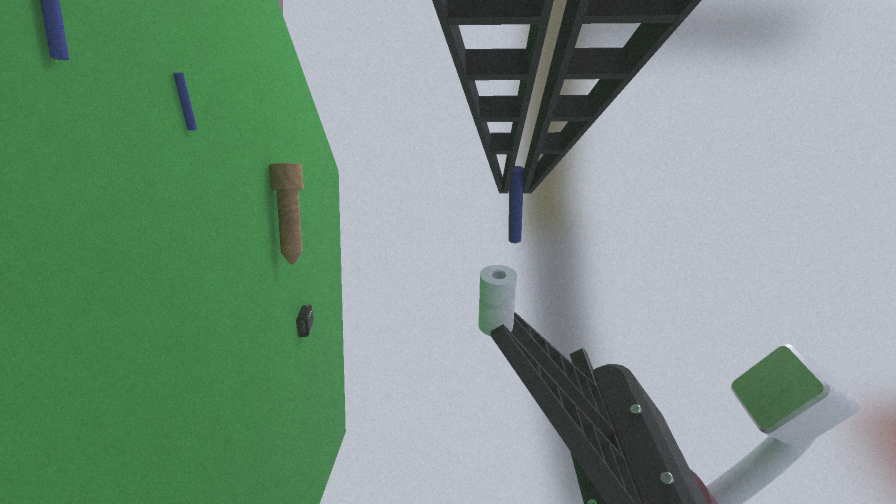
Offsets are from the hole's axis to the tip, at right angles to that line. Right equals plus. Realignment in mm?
-4.7 mm

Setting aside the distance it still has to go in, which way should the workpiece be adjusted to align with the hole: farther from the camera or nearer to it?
Nearer

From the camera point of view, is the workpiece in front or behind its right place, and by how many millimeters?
Behind, 8.4 mm

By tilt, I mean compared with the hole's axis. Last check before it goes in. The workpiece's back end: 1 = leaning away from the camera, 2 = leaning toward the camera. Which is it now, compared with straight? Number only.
2

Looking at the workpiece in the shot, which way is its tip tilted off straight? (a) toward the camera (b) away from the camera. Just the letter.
b

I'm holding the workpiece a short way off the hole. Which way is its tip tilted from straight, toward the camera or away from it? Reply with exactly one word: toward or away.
away

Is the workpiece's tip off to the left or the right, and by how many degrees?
The right, 2°

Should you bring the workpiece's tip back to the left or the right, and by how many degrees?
The left, 2°
